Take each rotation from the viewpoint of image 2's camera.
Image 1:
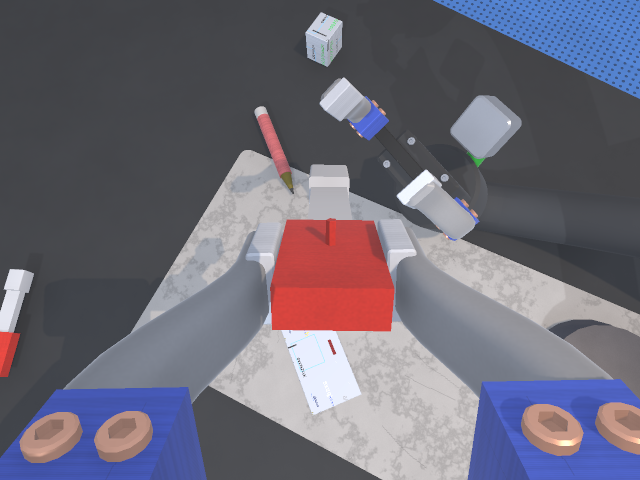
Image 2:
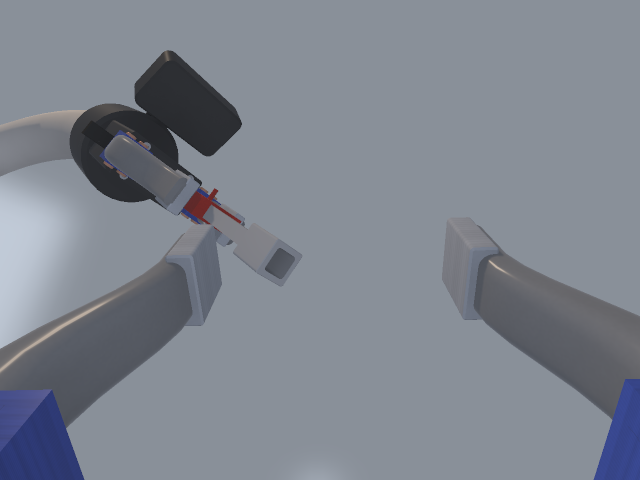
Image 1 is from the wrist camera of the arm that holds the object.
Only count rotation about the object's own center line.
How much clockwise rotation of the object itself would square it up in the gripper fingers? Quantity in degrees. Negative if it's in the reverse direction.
2

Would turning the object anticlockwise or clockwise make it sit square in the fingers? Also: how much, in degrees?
clockwise, 2 degrees
